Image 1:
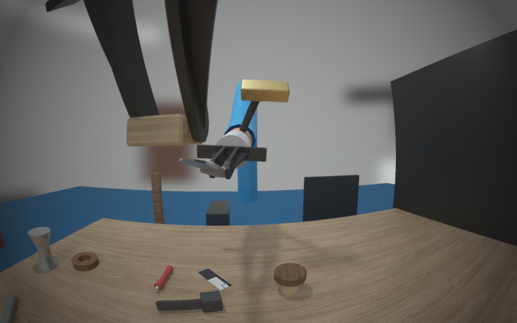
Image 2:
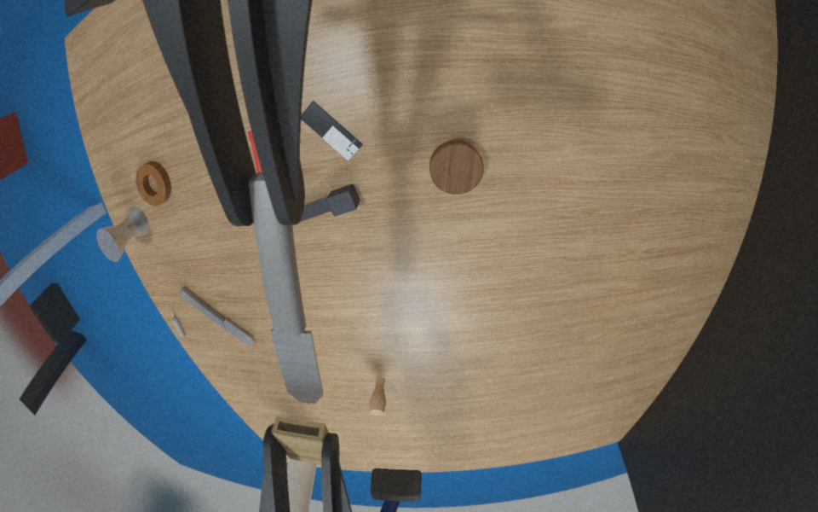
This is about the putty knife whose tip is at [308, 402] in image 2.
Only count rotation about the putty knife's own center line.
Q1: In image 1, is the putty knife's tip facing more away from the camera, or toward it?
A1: toward
